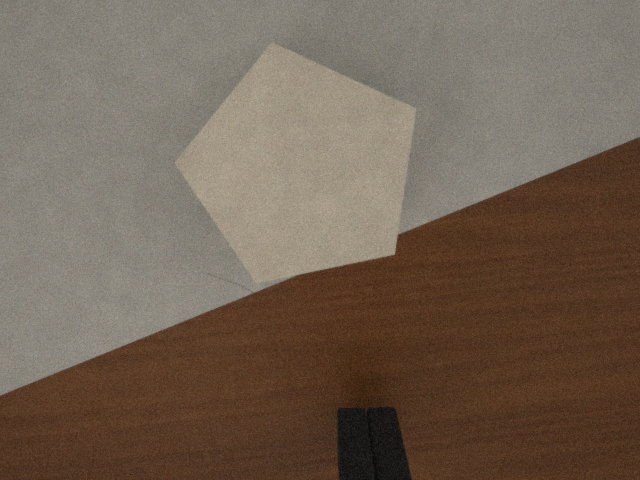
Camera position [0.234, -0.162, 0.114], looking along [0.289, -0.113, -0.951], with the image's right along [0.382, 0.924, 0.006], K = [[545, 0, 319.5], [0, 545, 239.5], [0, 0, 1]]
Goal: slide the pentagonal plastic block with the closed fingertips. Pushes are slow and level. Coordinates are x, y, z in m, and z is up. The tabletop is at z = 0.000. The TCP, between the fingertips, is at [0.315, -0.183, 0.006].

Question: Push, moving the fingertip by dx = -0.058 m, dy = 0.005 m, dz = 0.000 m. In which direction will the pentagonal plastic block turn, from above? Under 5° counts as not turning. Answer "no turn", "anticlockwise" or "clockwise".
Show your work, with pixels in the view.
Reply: The push goes from [366, 433] to [284, 205].
In the view, it goes mostly up.
The center of mass is at [303, 166].
The push's line passes left of the center of mass.
Pushing up, left of the center of mass, turns it clockwise.
Answer: clockwise
